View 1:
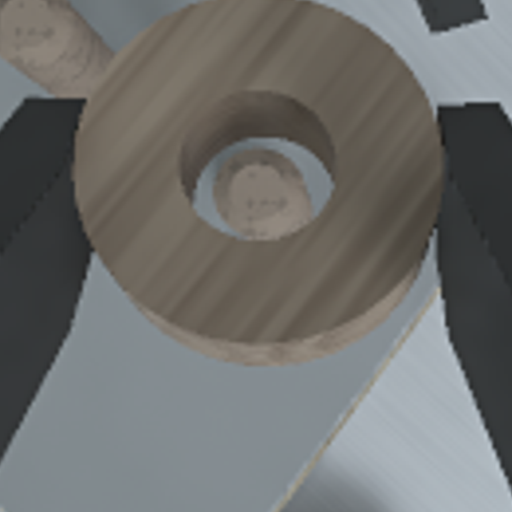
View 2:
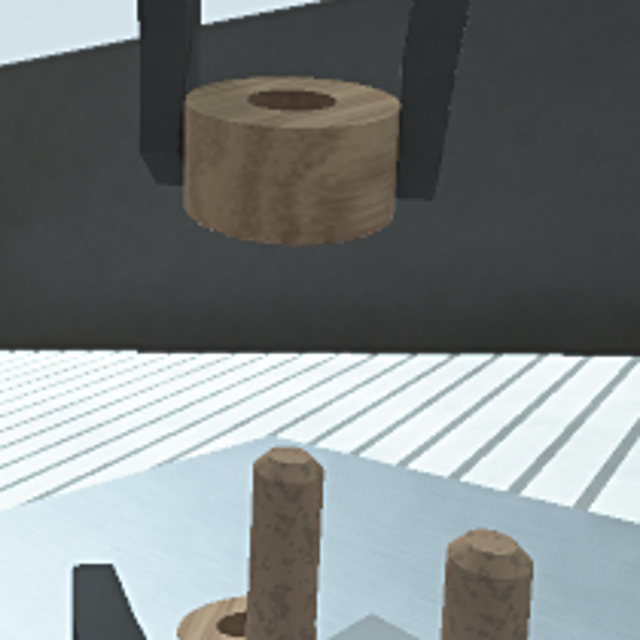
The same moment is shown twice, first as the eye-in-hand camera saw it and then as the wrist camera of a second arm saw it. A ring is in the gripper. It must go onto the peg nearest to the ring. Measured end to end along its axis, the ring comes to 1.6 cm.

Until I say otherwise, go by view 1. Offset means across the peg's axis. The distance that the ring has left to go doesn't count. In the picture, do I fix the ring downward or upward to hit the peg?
Fix it upward in the picture.
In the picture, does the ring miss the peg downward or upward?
It misses downward in the picture.
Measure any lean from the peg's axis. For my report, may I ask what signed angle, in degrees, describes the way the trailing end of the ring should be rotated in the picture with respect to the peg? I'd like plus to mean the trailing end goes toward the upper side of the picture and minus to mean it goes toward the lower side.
-9.0°
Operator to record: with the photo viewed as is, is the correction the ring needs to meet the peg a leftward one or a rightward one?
Leftward
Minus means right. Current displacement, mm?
-2.3 mm
